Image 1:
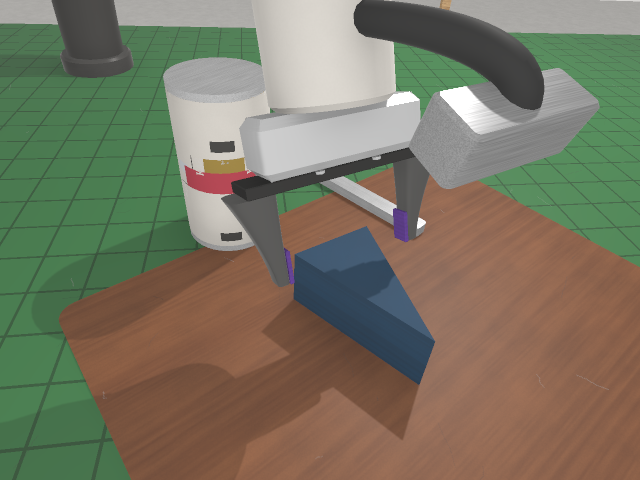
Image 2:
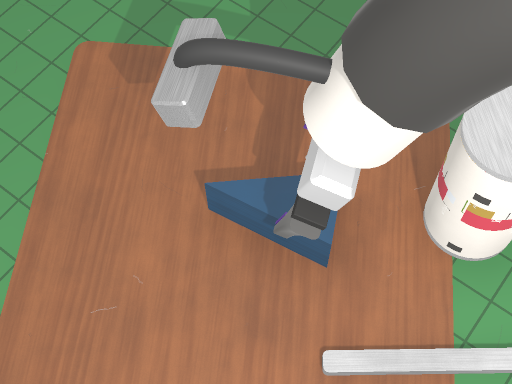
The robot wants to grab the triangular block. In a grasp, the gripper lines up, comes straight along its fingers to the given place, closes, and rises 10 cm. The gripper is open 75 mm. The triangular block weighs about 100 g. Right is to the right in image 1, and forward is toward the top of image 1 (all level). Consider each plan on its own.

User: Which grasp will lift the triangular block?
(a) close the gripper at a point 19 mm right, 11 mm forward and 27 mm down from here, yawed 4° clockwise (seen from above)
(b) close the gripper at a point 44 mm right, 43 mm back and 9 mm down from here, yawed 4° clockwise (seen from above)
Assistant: (a)

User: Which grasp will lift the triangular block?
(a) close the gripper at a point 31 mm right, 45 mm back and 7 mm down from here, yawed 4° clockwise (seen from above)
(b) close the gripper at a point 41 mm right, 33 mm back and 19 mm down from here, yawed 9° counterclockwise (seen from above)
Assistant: (b)

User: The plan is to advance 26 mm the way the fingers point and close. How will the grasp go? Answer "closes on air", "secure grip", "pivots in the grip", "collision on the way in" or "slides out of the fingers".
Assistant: secure grip
